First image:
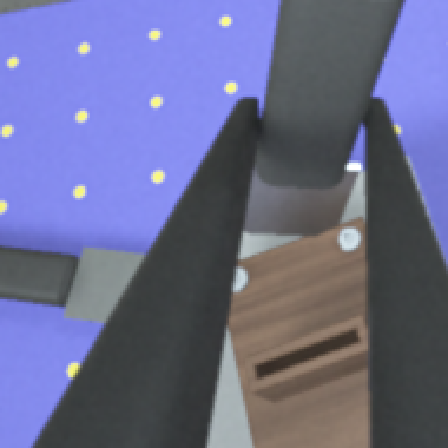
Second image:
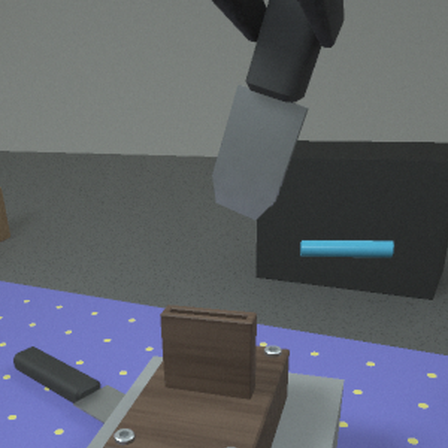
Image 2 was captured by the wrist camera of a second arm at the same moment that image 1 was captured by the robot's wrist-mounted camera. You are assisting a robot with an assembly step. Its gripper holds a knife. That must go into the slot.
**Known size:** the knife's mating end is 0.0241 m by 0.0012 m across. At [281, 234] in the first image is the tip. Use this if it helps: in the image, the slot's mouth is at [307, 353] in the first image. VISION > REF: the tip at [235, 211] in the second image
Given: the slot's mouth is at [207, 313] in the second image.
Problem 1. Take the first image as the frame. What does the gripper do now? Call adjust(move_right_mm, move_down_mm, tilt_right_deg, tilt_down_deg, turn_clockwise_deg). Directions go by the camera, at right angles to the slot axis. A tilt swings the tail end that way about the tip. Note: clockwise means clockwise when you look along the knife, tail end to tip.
adjust(2.1, 21.1, -15, 8, -17)
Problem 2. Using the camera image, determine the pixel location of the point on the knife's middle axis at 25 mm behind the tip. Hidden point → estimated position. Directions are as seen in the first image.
[293, 187]
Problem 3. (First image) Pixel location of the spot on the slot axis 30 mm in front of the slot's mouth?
[285, 334]
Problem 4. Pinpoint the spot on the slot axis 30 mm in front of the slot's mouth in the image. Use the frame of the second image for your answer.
[205, 224]
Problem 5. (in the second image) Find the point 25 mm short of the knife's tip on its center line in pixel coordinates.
[260, 134]
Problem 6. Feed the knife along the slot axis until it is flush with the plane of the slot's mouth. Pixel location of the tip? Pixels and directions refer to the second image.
[235, 289]
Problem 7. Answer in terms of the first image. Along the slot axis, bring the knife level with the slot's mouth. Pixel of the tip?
[301, 261]
